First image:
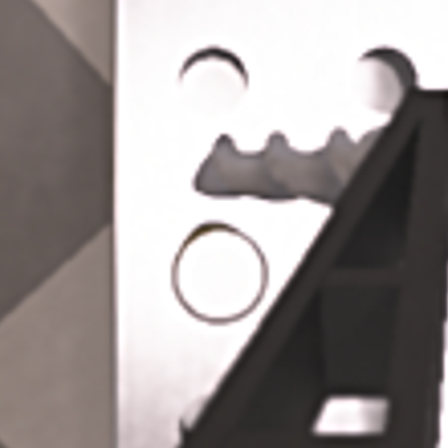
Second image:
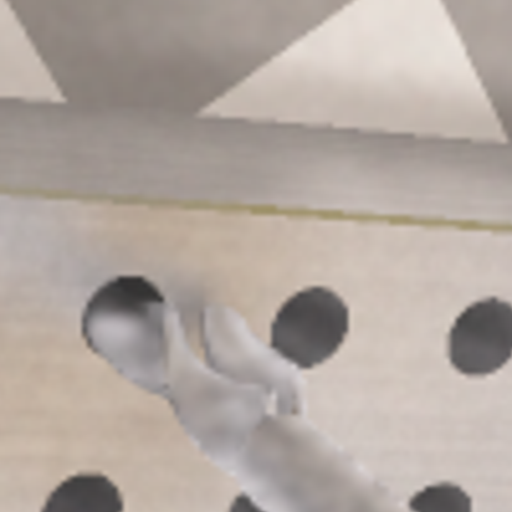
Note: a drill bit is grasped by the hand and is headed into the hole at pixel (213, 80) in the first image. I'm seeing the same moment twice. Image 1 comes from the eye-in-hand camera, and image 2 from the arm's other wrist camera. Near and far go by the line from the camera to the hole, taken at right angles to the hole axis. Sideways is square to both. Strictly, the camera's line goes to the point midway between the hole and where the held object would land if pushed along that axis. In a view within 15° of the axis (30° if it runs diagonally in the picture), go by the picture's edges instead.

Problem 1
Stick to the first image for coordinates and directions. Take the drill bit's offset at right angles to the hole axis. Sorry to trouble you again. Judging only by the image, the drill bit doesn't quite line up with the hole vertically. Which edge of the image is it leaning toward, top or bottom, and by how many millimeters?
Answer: Bottom, 8.3 mm
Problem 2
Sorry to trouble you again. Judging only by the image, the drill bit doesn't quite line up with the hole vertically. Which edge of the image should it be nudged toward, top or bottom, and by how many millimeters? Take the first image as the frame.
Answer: Top, 8.3 mm
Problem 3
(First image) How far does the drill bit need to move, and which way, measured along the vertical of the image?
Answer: 8.3 mm toward the top
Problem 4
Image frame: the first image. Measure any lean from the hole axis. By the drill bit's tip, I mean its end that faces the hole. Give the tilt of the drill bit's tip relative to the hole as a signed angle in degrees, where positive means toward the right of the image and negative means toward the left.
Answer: -15°
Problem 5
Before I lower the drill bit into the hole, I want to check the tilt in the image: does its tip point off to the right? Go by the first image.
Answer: No
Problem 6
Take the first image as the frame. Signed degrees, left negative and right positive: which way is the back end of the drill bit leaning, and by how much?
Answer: +15°
